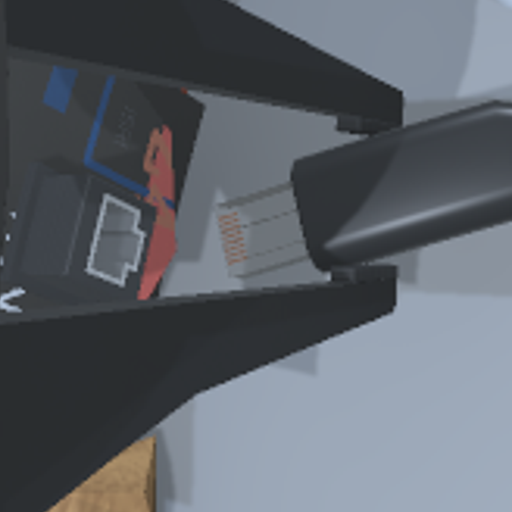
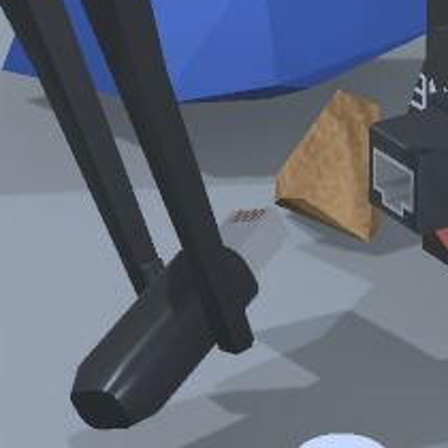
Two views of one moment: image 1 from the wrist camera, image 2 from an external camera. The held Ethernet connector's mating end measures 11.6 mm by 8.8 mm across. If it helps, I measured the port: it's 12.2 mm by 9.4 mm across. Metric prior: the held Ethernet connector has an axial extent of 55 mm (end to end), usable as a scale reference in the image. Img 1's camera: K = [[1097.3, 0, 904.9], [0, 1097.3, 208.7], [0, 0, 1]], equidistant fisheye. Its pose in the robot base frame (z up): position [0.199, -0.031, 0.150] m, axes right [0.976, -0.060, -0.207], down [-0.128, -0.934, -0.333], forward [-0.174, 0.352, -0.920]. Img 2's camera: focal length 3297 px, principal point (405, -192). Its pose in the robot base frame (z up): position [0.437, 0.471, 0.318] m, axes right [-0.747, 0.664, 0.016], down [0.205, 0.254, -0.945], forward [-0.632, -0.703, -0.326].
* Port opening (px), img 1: (113, 240)
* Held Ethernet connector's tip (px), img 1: (228, 243)
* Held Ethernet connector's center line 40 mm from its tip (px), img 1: (457, 174)
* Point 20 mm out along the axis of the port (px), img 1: (181, 240)
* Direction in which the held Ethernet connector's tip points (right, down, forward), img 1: [-0.94, 0.27, -0.22]
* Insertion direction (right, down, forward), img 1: [-0.98, 0.01, 0.21]
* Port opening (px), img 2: (393, 179)
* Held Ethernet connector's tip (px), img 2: (261, 222)
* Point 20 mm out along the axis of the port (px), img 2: (309, 203)
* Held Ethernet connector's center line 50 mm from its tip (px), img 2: (115, 392)
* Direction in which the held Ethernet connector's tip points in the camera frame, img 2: [0.51, -0.54, 0.67]
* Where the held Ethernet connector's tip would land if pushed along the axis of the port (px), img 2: (393, 184)
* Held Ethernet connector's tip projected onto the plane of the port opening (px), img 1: (118, 242)
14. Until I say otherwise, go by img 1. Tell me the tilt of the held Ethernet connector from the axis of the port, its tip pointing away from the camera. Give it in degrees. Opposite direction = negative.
-25
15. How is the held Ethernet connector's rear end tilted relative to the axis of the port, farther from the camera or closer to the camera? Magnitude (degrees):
Farther, 25 deg
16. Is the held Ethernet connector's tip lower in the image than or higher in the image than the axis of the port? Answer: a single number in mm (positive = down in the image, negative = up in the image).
0.3
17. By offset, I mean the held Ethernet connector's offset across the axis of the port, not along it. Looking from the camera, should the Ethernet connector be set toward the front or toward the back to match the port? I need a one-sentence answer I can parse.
It should be set toward the front.
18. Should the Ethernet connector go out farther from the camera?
No
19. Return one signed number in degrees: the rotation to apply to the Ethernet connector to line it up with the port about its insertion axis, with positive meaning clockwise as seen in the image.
19
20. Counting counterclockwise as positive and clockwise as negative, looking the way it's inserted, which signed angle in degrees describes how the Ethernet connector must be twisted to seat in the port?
-19°
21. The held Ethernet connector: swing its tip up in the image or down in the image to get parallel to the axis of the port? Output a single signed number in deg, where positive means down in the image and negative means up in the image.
-15
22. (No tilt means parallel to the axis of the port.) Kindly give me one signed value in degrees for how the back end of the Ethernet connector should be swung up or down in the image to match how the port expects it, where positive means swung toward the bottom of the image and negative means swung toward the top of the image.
+15°
